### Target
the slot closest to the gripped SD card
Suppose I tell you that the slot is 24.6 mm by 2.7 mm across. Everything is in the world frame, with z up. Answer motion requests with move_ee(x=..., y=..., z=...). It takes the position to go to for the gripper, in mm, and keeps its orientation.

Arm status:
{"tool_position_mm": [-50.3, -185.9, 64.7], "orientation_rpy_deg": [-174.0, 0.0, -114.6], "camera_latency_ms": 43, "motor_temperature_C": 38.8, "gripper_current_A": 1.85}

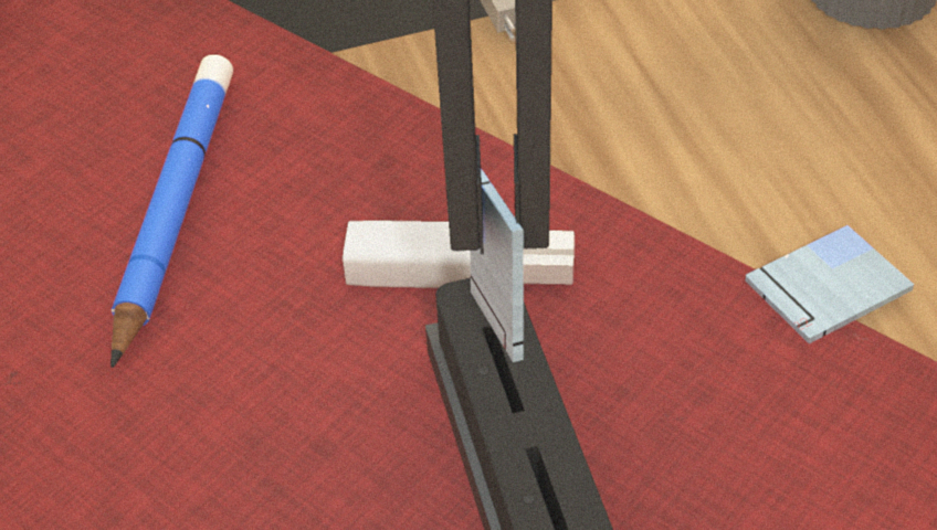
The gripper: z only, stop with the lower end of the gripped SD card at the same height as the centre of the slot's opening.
move_ee(x=-50.3, y=-185.9, z=49.2)
